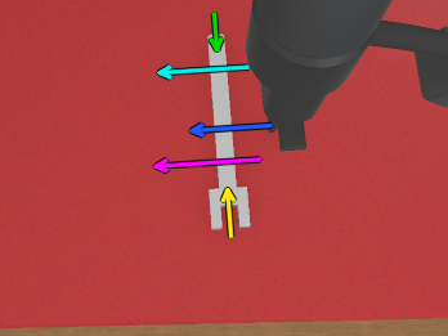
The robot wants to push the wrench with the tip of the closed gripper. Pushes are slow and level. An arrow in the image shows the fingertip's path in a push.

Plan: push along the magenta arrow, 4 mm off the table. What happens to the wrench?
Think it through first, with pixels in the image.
The push goes from (259, 159) to (155, 166).
In the image, it goes mostly left.
The center of mass is at (223, 137).
The push's line passes below the center of mass.
Pushing left, below the center of mass, turns it clockwise.
Answer: It slides, and turns clockwise by about 40° (seen from above).
